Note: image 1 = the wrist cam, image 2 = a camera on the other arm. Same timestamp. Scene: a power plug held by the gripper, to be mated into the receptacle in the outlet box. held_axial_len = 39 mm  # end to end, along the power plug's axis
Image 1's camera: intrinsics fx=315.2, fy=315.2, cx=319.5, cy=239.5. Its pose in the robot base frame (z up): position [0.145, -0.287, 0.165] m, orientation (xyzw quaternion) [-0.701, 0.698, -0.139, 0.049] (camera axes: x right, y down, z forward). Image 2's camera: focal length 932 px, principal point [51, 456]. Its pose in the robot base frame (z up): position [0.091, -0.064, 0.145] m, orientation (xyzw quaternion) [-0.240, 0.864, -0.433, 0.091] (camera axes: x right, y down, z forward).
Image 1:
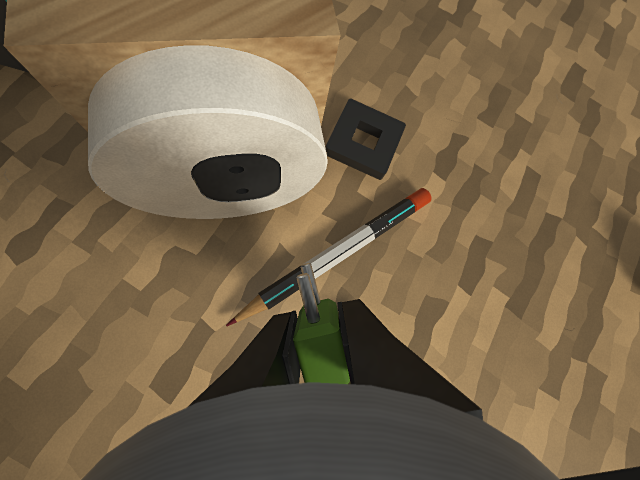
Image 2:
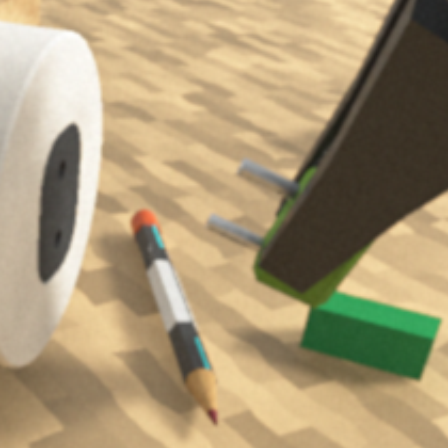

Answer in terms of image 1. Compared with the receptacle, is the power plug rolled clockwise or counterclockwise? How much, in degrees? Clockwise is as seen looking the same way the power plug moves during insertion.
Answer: Counterclockwise, 12°
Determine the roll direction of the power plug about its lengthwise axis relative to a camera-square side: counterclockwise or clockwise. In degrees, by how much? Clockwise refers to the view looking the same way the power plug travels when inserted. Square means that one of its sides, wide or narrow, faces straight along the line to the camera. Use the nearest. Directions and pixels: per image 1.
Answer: Counterclockwise, 6°
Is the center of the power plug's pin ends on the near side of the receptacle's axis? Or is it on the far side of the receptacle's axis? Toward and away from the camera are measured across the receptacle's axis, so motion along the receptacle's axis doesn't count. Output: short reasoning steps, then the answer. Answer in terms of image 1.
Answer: Image 1: leading end at [304, 269], receptacle at [239, 181]
Image 2: leading end at [223, 193], receptacle at [60, 205]
Let g be the gap along the axis, d the offset away from image 1's camera, and s the offset to the right in image 1
s ≈ 18.9 mm
In image 1 it looks 32.9 mm out along the axis: 0.9 g + 0.44 d - 0.04 s = 32.9
In image 2 it looks -10.9 mm across the axis (down is positive): 0.91 d - 0.42 s = -10.9
Solving: g = 39.0 mm, d = -3.3 mm
So: Near side
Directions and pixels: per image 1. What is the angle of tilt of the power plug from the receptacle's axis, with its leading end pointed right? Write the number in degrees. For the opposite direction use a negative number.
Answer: -6
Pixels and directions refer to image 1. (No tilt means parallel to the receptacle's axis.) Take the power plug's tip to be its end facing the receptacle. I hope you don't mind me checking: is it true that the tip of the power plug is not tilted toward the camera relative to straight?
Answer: No
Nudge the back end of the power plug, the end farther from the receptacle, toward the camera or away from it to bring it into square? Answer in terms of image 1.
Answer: Toward the camera
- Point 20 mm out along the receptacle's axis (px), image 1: [245, 229]
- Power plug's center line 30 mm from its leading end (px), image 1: [323, 346]
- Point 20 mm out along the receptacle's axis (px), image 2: [133, 219]
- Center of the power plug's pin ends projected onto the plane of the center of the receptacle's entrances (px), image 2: [83, 168]
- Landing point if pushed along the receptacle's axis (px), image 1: [287, 171]
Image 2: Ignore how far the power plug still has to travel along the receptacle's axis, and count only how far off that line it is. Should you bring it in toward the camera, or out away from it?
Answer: In toward the camera
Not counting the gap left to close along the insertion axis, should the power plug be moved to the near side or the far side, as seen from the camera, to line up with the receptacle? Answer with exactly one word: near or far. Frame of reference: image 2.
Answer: near
